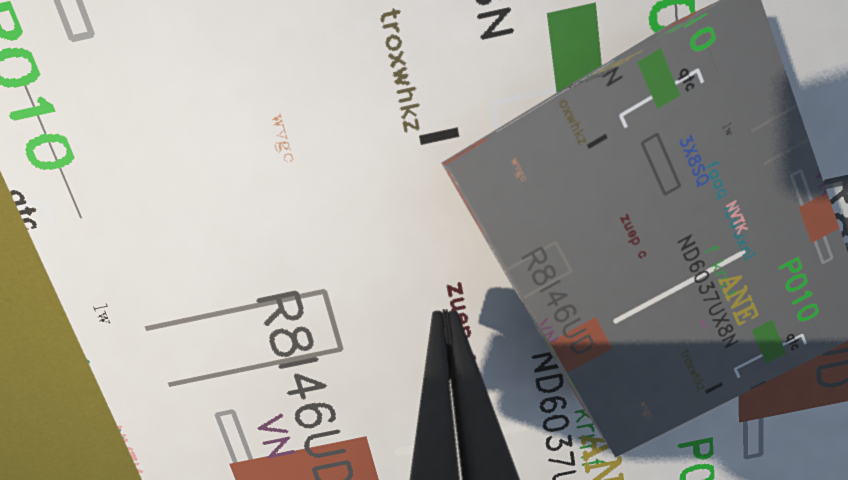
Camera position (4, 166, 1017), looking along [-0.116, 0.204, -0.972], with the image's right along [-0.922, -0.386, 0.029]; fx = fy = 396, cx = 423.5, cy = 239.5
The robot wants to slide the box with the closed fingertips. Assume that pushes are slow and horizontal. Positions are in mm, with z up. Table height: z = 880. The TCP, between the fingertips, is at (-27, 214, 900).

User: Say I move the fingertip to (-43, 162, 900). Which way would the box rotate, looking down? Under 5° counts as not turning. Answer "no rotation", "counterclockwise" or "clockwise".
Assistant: clockwise

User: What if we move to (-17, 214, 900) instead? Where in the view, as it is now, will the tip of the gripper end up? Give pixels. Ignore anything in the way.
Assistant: (413, 315)

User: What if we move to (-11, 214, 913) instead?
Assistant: (395, 327)

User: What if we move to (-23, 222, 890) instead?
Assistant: (420, 329)
